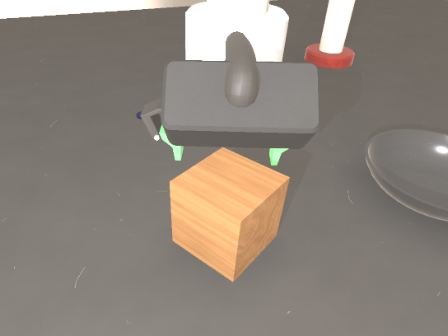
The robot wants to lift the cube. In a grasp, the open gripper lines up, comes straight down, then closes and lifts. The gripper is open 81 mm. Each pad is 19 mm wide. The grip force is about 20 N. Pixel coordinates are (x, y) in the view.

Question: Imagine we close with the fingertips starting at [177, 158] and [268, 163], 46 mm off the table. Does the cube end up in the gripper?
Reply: No.
